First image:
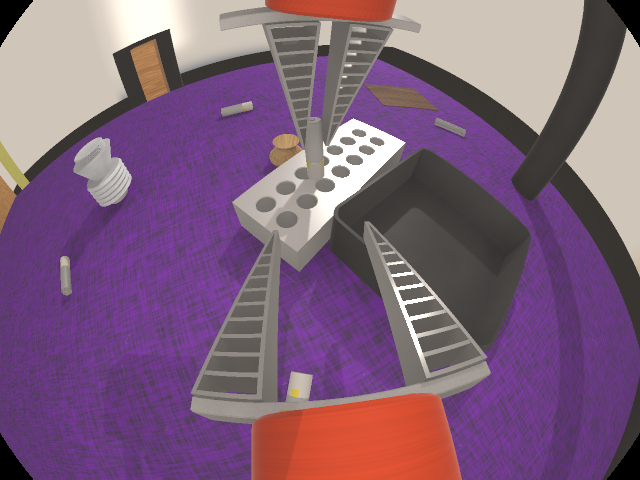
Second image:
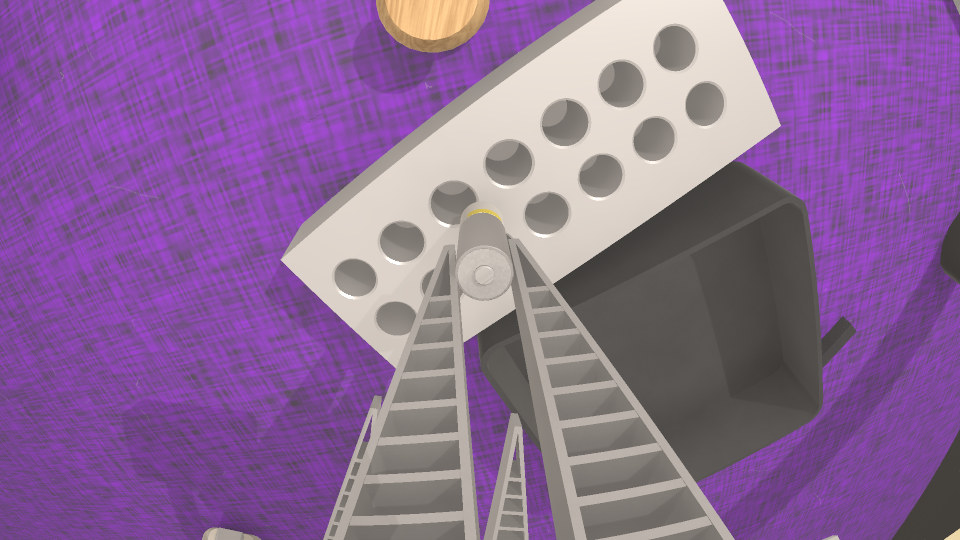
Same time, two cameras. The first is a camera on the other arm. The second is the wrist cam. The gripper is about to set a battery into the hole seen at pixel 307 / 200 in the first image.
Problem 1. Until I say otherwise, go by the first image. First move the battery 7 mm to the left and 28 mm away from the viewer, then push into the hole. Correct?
No. That move goes the wrong way. Tilt the battery's rear end 5° to the right and 7° toward the viewer, pivoting on its tip. Move the battery 7 mm to the left and 28 mm toward the viewer. Then push it straight in.
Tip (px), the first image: (316, 174)
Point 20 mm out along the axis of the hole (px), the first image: (306, 181)
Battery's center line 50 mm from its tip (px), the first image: (311, 119)
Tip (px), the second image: (481, 221)
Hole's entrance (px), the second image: (443, 287)
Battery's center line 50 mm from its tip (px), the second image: (484, 274)
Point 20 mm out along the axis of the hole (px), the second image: (443, 318)
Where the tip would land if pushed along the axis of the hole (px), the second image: (481, 220)
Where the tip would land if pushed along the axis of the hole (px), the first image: (316, 175)
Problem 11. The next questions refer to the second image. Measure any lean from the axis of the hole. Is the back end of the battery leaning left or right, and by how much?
Left, 3°
